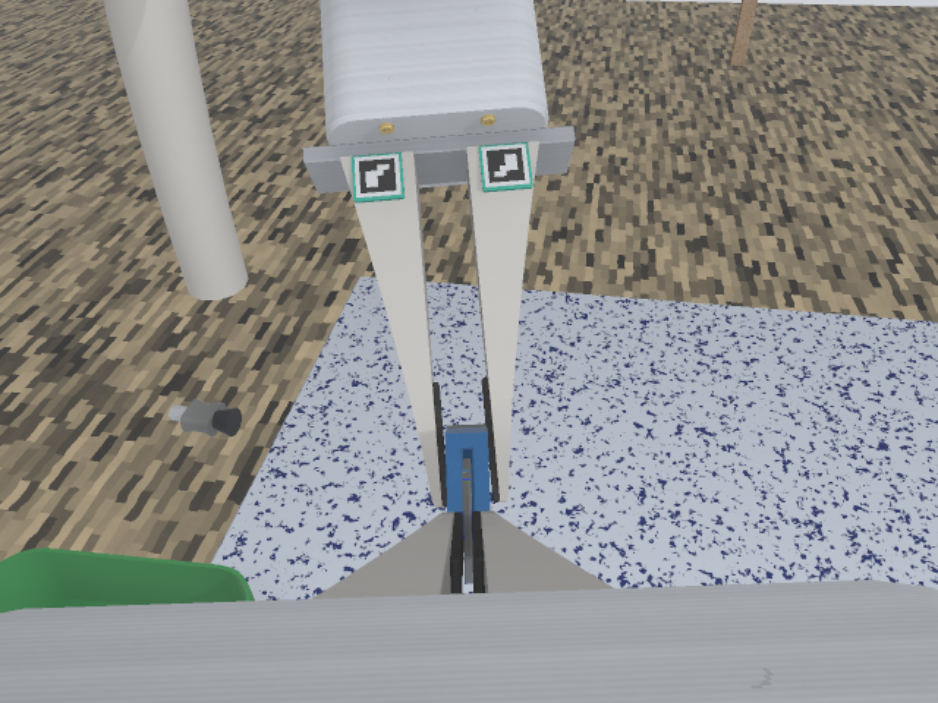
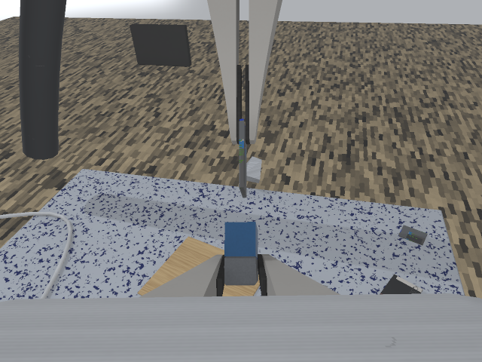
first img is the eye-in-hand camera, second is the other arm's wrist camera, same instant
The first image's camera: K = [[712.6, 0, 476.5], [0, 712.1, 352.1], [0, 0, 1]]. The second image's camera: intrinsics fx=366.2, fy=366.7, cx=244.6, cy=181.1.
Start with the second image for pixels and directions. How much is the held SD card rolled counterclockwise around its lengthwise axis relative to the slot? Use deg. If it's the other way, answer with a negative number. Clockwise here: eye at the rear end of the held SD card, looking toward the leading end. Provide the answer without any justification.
0
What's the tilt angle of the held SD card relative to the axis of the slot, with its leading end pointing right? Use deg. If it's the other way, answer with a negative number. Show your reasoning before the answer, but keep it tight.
Leading end at (243,193)
30 mm back along its center line: (243,132)
If it were straight, that would be at (243,132)
The difference has a component of 0.0 px right
At about 2.06 px/mm, that's 0.0 / 2.06 = 0.0 mm
Its rear end leans asin(0.0 / 30) = 0° that way
Answer: 0
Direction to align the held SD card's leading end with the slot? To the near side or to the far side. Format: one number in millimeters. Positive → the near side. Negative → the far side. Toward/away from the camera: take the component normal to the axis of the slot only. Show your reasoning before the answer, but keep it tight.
Leading end at (243,193), slot at (243,226)
Gap along the axis ≈ 15.6 mm
Pushed straight in, it lands at (243,226)
Its miss has a component of 0.0 px to the far side
Scale that way ≈ 0.24 px/mm
Offset = 0.0 / 0.24 = 0.0 mm
Answer: 0.0
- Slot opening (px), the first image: (468,491)
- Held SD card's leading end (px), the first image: (468,502)
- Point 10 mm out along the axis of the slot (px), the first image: (468,498)
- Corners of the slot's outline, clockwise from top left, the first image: (462,449), (471,449), (474,532), (464,533)
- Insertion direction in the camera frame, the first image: [-0.01, 0.00, 1.00]
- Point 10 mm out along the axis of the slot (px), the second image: (243,204)
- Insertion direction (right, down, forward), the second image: [0.00, 0.97, -0.23]
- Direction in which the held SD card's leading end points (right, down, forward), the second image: [0.00, 0.97, -0.23]
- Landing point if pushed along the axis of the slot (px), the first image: (468,491)
